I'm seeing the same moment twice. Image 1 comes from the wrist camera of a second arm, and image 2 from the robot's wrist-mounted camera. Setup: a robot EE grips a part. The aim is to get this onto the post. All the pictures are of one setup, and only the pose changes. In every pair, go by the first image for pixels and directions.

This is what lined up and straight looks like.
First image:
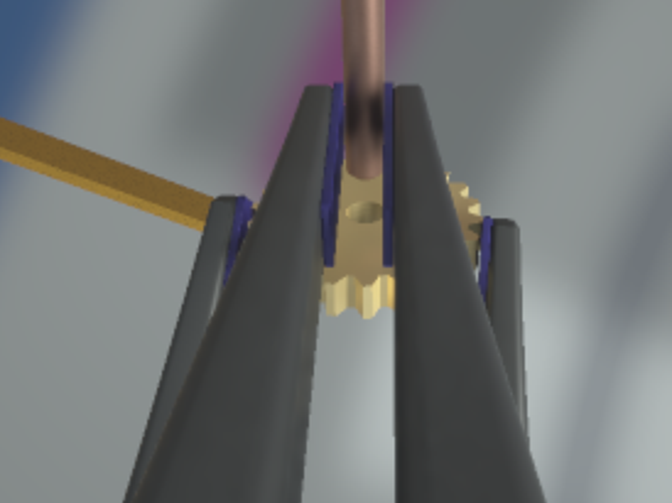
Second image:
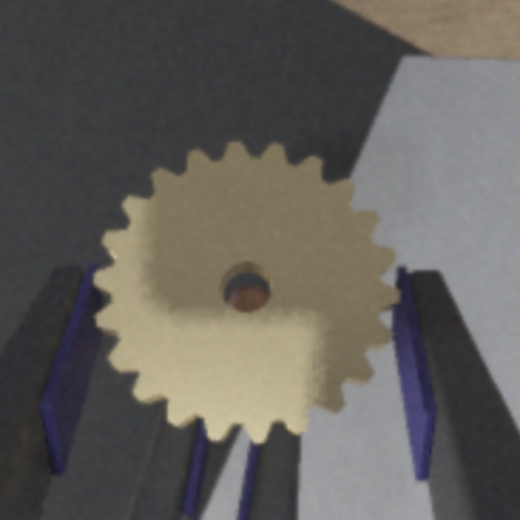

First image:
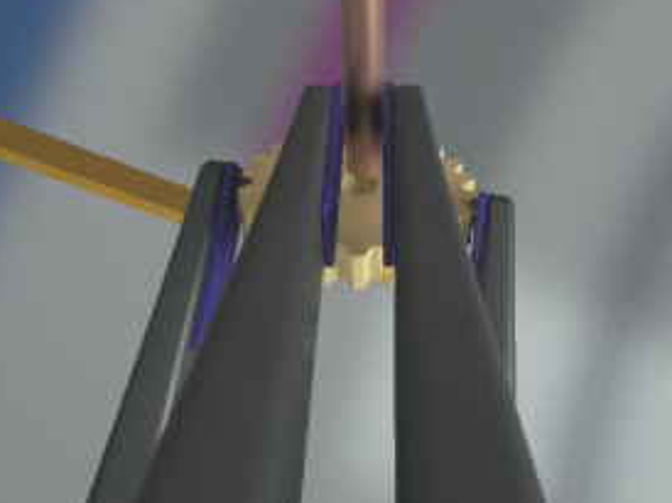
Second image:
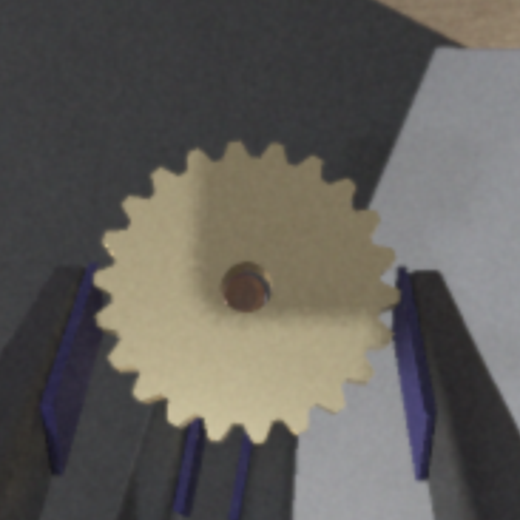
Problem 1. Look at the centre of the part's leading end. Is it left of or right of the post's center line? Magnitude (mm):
left, 1.5 mm

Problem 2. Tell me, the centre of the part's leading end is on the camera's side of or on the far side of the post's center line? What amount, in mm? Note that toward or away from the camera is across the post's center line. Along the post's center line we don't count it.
camera's side, 0.3 mm

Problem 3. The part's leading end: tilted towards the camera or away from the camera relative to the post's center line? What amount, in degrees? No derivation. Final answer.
towards, 1°
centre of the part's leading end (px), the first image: [358, 183]

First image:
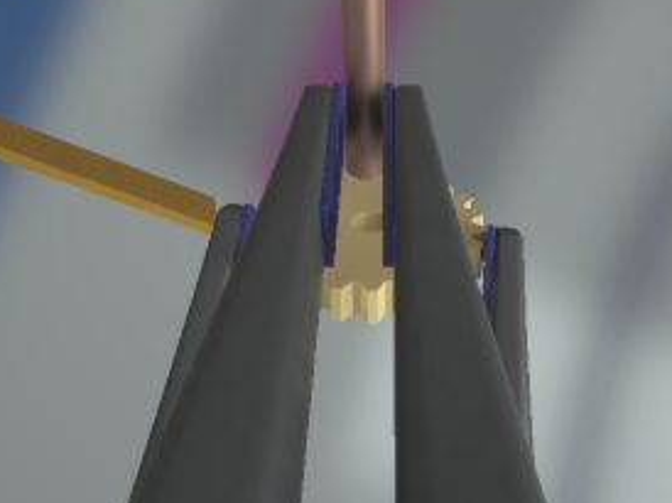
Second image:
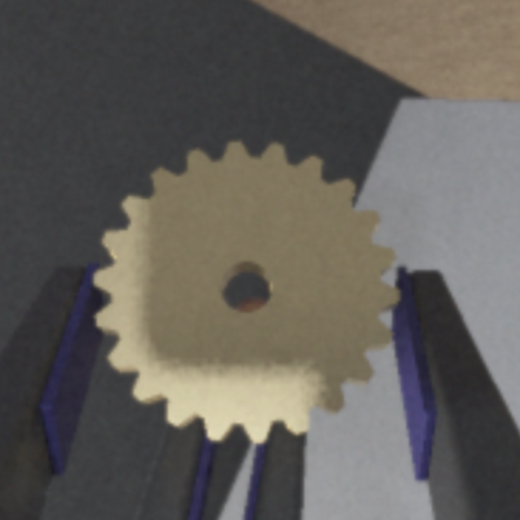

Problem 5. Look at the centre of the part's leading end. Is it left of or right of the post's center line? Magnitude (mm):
right, 1.0 mm

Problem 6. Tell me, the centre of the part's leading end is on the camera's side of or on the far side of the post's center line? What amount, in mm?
far side, 0.8 mm

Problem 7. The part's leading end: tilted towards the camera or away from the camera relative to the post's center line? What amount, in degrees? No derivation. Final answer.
away, 3°
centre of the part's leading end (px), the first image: [371, 221]

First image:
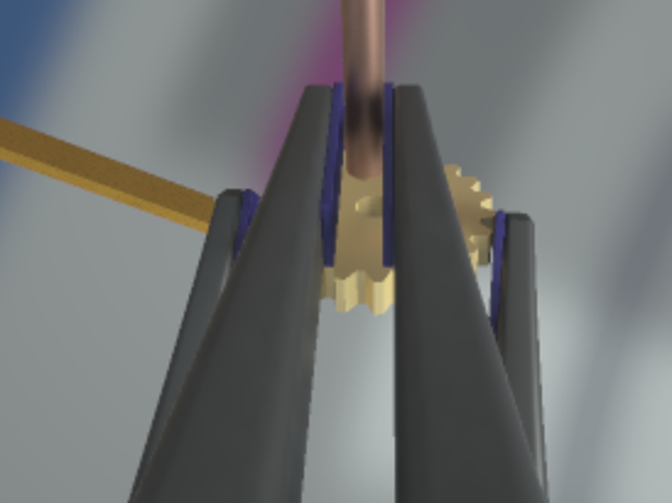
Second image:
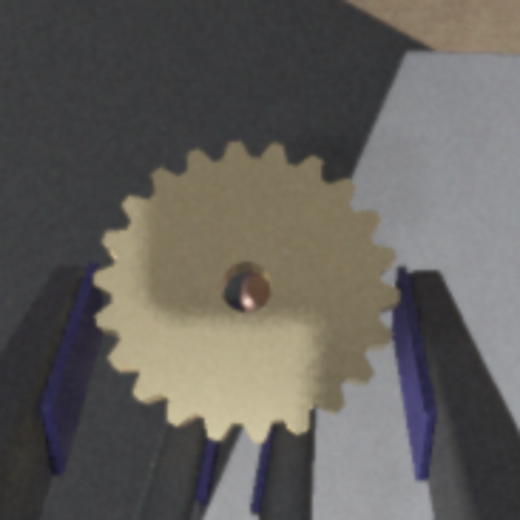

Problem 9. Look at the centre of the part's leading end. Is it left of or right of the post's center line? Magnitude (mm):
right, 2.1 mm

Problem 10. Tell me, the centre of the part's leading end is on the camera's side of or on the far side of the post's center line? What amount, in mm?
camera's side, 2.8 mm

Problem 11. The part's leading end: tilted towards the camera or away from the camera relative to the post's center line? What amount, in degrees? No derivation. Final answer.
0°
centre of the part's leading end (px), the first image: [375, 206]
